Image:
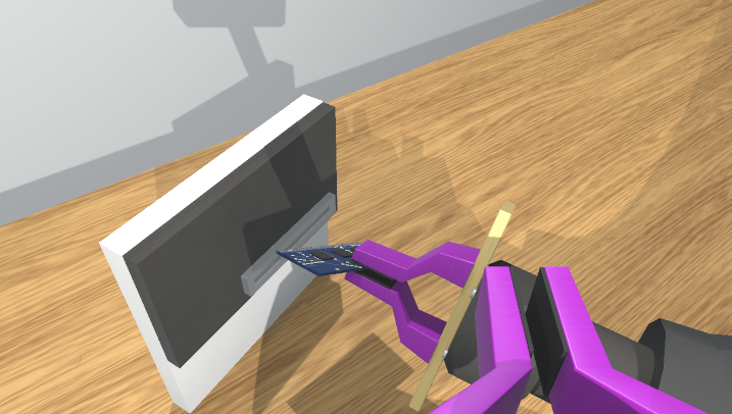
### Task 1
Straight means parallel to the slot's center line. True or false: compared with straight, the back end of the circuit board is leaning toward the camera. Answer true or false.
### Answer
true
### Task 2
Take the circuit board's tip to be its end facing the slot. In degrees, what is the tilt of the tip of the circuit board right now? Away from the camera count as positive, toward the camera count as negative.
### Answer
+21°
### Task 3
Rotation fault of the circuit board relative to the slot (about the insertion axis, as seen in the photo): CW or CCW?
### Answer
CW
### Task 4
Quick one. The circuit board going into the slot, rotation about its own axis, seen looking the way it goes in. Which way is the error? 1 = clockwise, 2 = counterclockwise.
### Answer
1
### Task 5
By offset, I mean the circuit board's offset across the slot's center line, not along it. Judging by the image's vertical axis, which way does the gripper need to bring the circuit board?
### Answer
Down
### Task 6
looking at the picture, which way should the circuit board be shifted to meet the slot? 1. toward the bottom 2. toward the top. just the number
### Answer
1
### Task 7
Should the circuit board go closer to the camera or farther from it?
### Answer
Farther
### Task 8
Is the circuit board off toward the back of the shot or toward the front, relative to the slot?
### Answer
Toward the front
